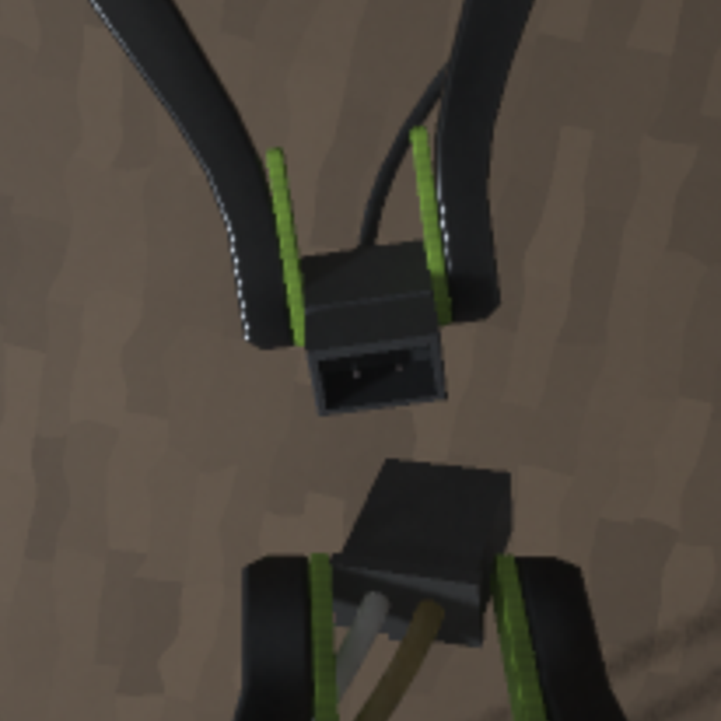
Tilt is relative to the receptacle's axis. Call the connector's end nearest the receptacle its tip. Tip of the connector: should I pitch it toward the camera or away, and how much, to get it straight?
Toward, 7.5°

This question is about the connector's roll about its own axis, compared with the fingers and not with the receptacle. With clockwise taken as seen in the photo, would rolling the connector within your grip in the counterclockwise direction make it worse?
Yes

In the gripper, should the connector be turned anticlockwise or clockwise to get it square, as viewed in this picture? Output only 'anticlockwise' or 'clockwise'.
clockwise

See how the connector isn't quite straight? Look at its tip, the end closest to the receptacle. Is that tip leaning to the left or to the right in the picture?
Right

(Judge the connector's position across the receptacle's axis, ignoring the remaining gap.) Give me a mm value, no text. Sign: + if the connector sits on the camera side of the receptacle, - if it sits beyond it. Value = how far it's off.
3.5

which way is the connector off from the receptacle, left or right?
right

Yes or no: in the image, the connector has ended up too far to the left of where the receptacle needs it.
No
